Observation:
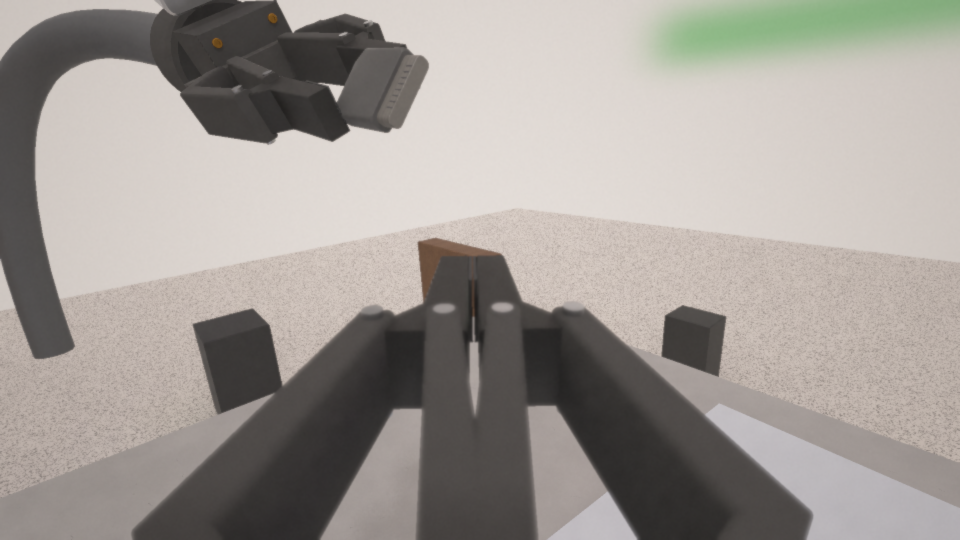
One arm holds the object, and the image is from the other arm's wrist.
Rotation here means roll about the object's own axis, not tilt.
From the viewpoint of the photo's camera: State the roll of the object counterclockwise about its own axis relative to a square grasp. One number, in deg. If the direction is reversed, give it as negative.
31
